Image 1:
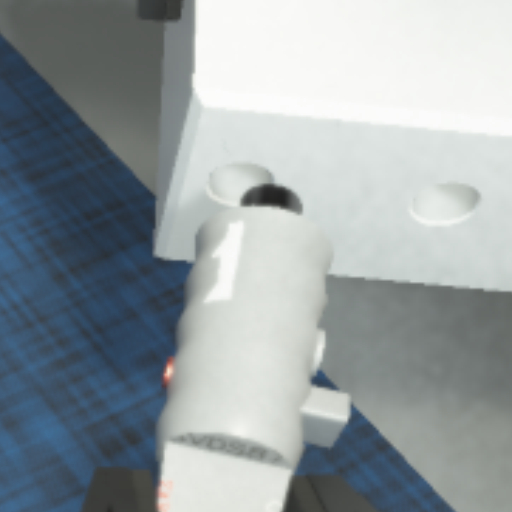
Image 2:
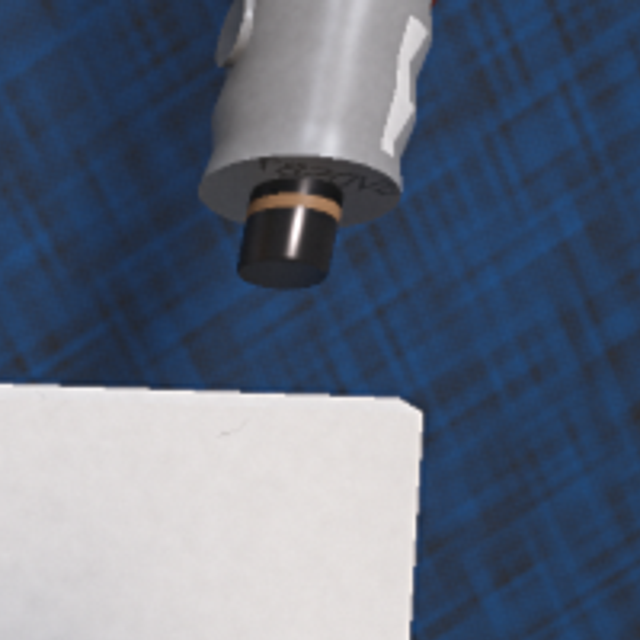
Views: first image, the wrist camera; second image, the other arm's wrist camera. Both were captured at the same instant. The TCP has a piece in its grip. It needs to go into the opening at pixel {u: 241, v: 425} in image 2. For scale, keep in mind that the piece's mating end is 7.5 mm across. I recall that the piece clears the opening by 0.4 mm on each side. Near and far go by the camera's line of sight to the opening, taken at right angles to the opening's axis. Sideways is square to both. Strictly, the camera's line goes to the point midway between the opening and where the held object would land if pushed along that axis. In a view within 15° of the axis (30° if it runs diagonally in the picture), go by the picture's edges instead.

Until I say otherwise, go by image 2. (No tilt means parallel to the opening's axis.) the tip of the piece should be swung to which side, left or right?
right

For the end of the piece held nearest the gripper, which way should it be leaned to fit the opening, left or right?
left

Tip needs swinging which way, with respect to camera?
Away from the camera.

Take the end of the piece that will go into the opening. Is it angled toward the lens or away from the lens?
Toward the lens

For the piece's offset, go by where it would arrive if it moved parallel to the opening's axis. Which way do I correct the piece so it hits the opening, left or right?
left

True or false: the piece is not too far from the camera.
True
